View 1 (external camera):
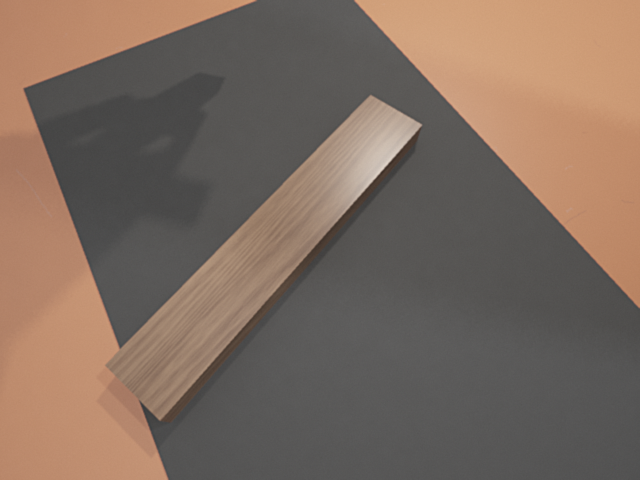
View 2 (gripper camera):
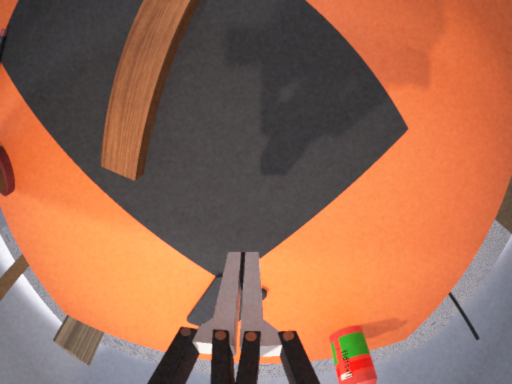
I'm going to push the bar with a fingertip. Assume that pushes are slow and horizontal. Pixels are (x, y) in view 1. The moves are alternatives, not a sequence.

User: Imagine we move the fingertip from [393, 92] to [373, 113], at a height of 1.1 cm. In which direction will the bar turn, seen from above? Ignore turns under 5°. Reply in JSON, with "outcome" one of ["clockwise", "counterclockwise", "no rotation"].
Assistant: {"outcome": "no rotation"}

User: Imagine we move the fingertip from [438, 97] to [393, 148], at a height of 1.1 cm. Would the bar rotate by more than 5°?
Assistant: No

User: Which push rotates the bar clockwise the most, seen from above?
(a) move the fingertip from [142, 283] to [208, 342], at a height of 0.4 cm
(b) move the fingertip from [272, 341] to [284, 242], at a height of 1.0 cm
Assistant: (b)

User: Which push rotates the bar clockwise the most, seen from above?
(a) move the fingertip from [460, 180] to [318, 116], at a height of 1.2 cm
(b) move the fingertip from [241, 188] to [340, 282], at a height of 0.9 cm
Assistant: (b)

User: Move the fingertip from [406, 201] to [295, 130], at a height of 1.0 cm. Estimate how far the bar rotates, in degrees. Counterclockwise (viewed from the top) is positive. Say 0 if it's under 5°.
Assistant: 33

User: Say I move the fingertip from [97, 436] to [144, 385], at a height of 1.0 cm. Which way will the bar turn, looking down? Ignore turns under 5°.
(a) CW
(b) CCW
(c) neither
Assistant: c
